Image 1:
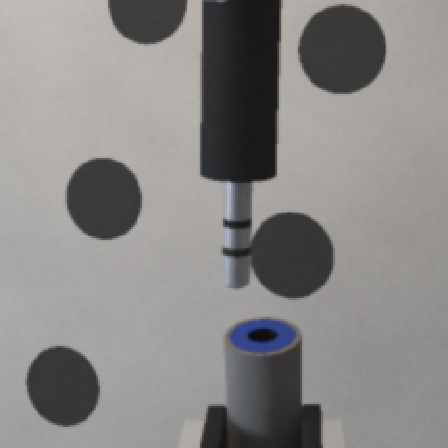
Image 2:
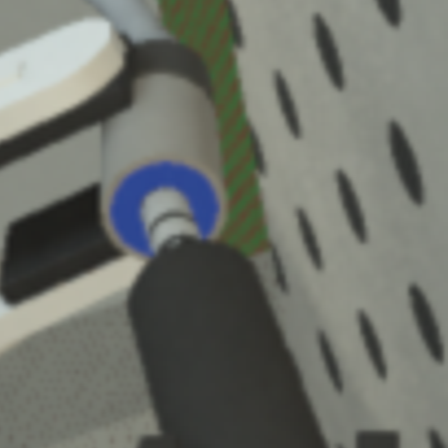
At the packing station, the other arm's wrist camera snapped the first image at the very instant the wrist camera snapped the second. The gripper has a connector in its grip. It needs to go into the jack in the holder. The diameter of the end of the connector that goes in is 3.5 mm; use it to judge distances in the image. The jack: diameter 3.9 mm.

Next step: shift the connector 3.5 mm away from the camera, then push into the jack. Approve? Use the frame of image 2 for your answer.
No. Swing the connector's back end 6.9° left, pivoting on its tip. Then make that move, and guide it straight in.
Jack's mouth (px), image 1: (262, 335)
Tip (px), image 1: (235, 285)
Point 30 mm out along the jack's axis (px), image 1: (256, 98)
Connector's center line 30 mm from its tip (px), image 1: (241, 40)
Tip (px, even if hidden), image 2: (164, 206)
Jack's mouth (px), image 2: (164, 209)
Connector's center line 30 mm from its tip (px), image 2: (239, 430)
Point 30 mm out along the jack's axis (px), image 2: (179, 433)
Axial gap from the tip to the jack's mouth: 6.1 mm
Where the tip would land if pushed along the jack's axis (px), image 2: (161, 169)
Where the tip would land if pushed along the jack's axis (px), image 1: (237, 330)
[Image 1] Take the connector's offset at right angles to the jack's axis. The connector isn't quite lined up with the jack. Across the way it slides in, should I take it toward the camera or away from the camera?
toward
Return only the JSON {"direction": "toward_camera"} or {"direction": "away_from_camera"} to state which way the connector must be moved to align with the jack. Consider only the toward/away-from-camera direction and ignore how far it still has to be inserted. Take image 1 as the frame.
{"direction": "toward_camera"}
